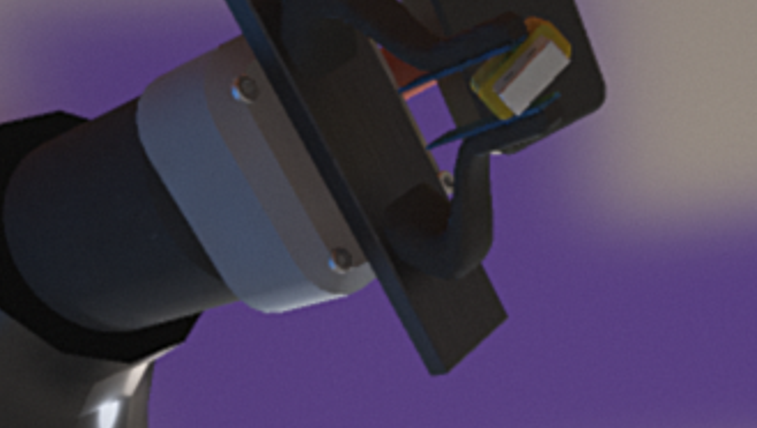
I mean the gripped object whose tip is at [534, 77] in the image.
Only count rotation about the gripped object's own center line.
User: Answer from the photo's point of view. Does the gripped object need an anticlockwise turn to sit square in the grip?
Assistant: No
